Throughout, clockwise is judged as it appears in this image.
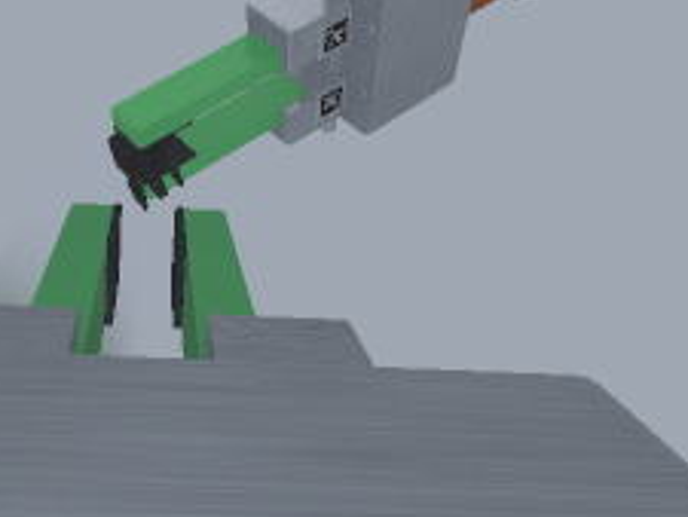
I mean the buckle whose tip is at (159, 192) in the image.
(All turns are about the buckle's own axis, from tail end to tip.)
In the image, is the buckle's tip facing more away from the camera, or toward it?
toward
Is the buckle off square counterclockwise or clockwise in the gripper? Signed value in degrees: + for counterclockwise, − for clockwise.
23
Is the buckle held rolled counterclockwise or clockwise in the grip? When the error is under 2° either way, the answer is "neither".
counterclockwise
